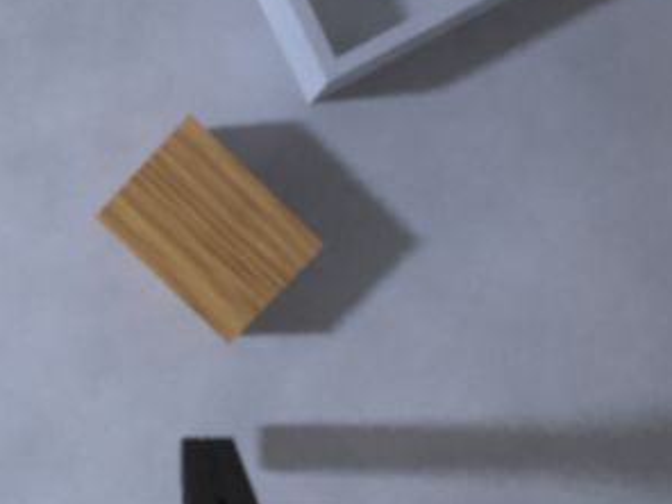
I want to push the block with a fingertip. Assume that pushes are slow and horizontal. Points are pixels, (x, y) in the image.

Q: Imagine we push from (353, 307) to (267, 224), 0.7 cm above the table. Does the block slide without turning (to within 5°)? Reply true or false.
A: false
